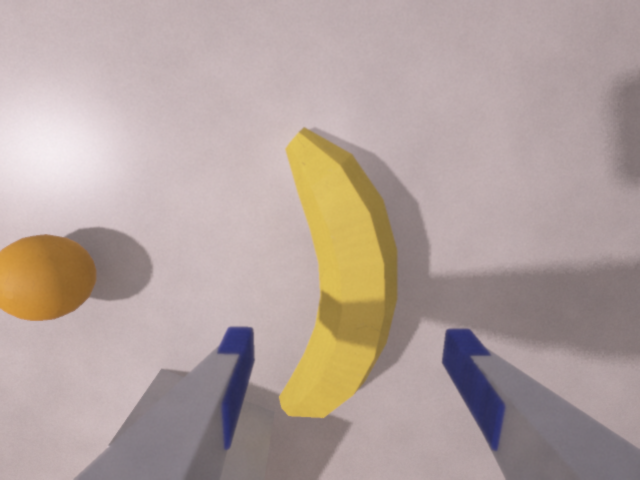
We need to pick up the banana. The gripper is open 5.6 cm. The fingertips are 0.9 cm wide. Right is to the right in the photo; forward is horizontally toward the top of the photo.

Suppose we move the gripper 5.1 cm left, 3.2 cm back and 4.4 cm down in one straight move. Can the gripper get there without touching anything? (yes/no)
no

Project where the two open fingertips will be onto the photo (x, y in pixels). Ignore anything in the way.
(157, 354) and (285, 355)
